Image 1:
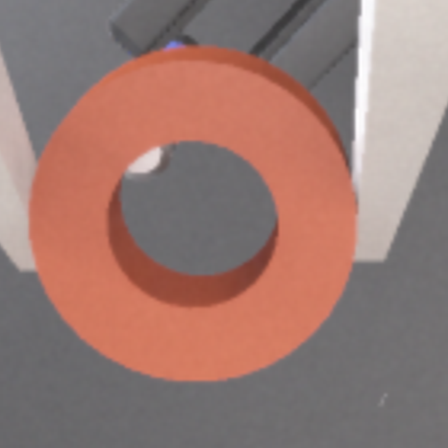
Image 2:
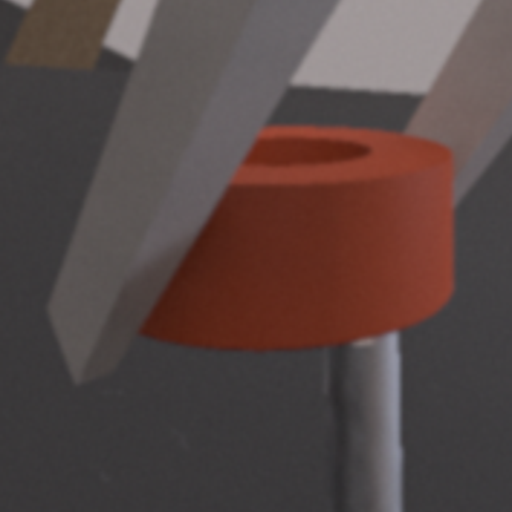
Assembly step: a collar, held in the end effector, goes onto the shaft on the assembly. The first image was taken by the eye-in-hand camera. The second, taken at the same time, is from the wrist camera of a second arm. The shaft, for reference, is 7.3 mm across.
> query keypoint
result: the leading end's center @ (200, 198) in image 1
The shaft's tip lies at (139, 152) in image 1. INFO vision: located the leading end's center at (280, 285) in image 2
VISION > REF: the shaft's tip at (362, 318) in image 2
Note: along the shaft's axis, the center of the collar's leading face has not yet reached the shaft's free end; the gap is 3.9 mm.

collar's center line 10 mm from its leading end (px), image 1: (194, 218)
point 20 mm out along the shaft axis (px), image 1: (122, 195)
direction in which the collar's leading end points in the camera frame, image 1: [0.03, -0.25, 0.97]
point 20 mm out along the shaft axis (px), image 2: (360, 114)
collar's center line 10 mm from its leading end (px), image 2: (284, 180)
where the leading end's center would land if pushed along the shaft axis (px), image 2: (279, 327)
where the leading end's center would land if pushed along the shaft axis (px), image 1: (201, 190)

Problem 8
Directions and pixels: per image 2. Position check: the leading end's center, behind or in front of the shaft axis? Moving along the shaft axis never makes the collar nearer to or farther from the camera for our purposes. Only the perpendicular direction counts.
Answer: in front

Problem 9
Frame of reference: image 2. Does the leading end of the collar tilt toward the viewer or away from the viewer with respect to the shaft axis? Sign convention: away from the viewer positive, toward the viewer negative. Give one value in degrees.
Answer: 1

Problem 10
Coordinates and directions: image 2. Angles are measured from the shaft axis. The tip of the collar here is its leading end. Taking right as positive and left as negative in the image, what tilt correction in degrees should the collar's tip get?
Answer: 2°

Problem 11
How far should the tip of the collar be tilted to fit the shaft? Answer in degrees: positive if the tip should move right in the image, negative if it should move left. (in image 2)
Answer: +2°

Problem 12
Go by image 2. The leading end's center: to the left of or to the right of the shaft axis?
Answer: left

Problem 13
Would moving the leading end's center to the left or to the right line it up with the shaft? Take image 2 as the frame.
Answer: right
